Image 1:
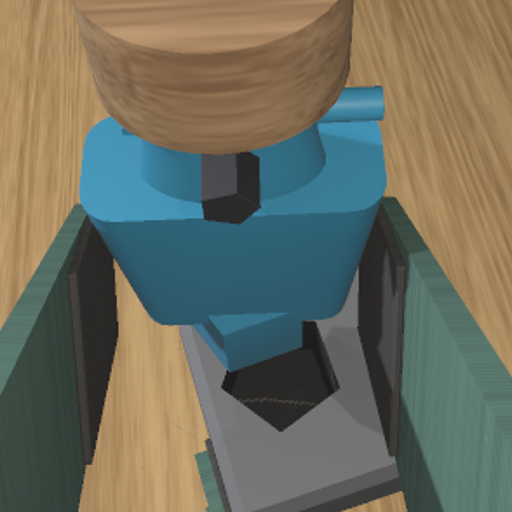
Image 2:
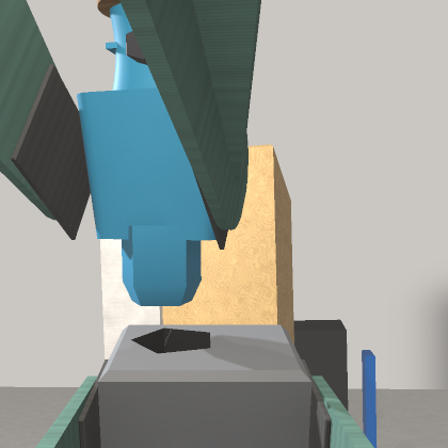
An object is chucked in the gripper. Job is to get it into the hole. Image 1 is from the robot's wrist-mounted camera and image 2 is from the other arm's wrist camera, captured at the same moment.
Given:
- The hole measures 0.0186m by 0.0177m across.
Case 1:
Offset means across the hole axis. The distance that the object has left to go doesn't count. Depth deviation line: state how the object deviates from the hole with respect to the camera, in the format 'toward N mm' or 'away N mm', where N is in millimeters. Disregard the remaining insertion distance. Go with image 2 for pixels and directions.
away 5.8 mm
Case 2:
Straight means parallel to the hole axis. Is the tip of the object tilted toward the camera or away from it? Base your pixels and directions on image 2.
toward
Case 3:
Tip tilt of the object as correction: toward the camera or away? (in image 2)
As correction, the tip should be tilted 5° away from the camera.
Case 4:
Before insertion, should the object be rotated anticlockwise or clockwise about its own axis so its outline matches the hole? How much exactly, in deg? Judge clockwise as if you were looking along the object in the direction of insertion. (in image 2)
16° anticlockwise
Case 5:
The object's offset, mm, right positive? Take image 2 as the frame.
-2.7 mm
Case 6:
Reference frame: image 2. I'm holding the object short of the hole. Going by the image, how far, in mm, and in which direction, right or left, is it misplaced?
2.7 mm, left
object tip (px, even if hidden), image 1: [249, 326]
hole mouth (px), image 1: [280, 368]
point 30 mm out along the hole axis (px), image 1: [282, 298]
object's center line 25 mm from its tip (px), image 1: [241, 246]
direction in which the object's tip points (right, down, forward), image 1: [0.05, 0.59, 0.80]
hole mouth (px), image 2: [174, 339]
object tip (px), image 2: [161, 302]
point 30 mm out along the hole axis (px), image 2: [172, 202]
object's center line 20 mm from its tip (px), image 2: [160, 213]
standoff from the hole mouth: 7.2 mm
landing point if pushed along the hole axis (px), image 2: [162, 332]
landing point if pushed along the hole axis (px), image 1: [250, 341]
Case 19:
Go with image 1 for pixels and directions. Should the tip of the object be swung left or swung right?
It should be swung left.
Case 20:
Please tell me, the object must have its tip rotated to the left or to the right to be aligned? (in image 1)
To the left.
